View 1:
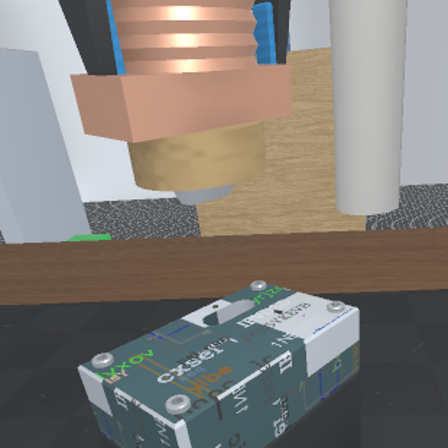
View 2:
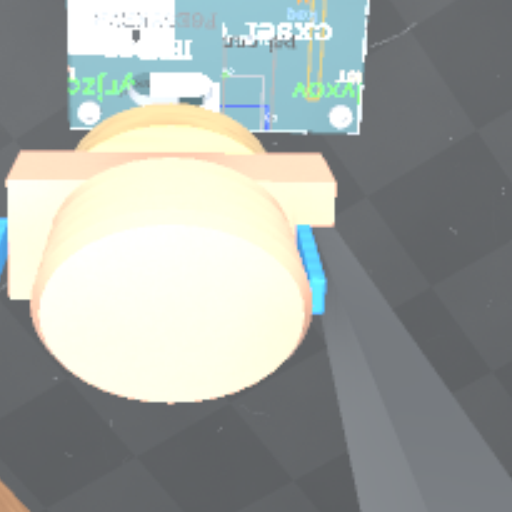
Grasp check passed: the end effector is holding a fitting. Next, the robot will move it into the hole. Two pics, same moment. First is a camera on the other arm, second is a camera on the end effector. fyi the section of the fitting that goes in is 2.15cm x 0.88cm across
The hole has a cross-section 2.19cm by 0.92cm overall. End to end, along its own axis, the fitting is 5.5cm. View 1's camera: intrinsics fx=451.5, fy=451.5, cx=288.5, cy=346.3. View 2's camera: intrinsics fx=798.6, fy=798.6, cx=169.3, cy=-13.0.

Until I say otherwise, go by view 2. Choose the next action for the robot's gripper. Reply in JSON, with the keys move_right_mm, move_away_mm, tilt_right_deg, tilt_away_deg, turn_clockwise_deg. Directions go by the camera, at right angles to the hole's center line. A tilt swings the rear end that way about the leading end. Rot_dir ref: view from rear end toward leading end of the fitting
{"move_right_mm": -0.3, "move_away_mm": -2.1, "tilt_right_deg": -1, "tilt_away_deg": 5, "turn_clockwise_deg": 0}
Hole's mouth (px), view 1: (229, 311)
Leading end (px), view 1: (206, 197)
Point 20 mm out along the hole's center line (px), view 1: (220, 255)
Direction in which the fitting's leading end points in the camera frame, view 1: [0.02, 0.83, 0.56]
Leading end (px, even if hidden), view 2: (169, 166)
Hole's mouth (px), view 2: (170, 89)
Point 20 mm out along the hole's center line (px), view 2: (169, 121)
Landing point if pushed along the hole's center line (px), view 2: (171, 97)
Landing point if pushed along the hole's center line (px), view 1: (224, 310)
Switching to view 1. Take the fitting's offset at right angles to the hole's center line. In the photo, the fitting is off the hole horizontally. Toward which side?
The left side
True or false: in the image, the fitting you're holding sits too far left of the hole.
True
